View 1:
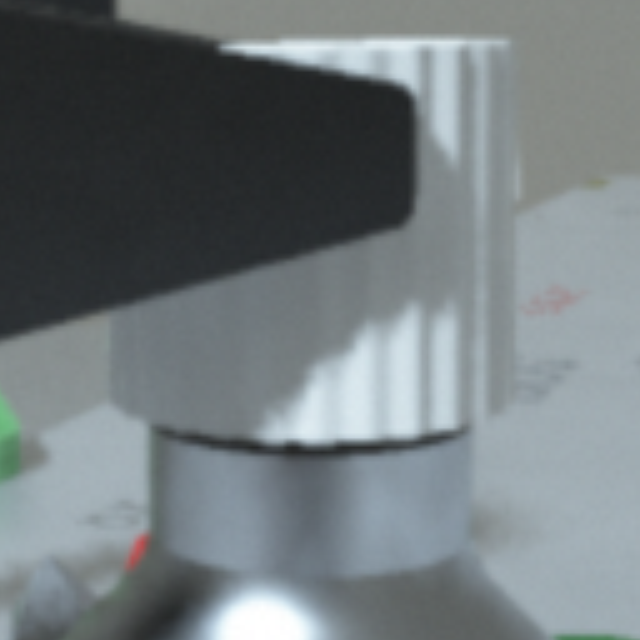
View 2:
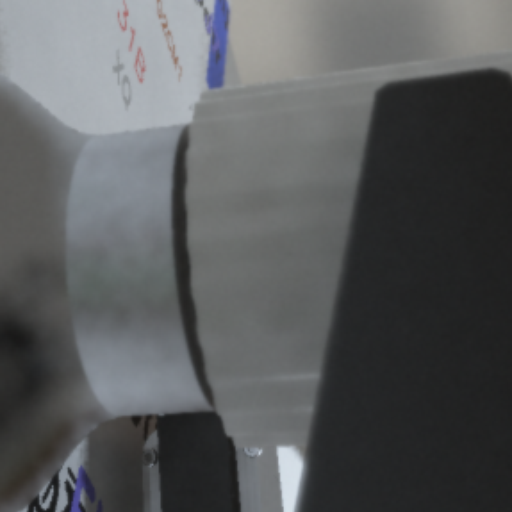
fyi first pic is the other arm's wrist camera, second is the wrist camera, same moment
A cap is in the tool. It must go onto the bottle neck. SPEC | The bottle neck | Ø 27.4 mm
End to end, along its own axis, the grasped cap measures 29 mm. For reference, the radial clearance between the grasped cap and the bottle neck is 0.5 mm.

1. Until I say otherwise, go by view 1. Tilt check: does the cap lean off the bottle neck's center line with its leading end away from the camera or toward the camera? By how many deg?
0 degrees
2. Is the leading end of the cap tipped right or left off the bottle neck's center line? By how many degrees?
0 degrees
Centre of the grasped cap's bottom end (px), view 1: (307, 394)
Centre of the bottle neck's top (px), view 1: (307, 410)
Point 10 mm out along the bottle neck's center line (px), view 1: (307, 294)
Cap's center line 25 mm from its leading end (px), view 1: (305, 97)
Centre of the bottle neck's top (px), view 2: (214, 260)
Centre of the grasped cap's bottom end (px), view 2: (229, 260)
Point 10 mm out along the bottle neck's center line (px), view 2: (316, 251)
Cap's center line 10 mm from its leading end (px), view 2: (332, 251)
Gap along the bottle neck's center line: 1 mm
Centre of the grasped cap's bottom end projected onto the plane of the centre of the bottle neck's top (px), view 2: (214, 261)
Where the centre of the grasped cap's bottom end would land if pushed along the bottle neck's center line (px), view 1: (307, 411)
